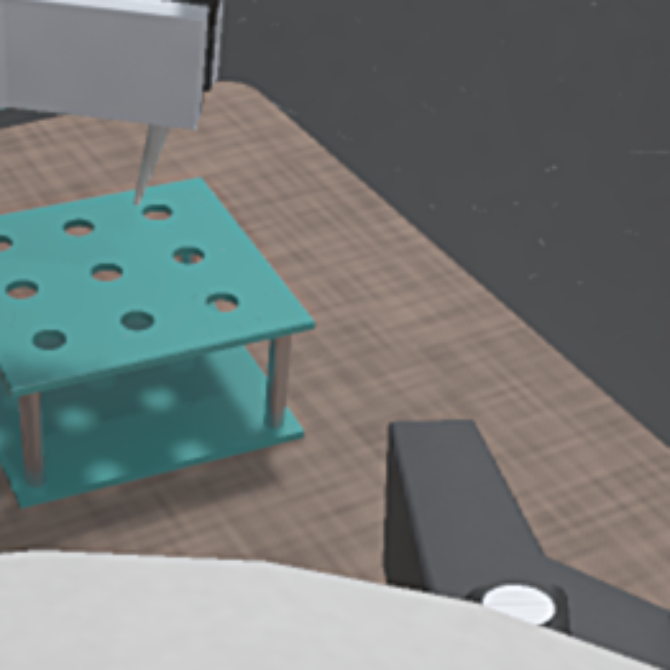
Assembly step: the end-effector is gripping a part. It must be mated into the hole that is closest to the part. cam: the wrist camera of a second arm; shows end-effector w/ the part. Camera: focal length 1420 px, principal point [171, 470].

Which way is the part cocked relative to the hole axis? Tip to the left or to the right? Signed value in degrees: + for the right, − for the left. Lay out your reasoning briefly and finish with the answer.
Tip at [136, 203]
10 mm back along its center line: [148, 163]
If it were straight, that would be at [136, 160]
The difference has a component of 12.1 px to the right
At about 4.94 px/mm, that's 12.1 / 4.94 = 2.4 mm
Its top leans asin(2.4 / 10) = 14° that way, so its tip points to the left
So: -14
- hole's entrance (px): [137, 320]
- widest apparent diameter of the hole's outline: 34 px
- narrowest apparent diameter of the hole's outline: 20 px
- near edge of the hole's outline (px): [137, 330]
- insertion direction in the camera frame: [-0.01, 0.75, 0.67]
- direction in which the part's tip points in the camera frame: [-0.26, 0.68, 0.69]
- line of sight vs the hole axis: 54 deg
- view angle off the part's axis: 56 deg
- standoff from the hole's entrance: 30.2 mm
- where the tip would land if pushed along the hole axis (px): [136, 322]
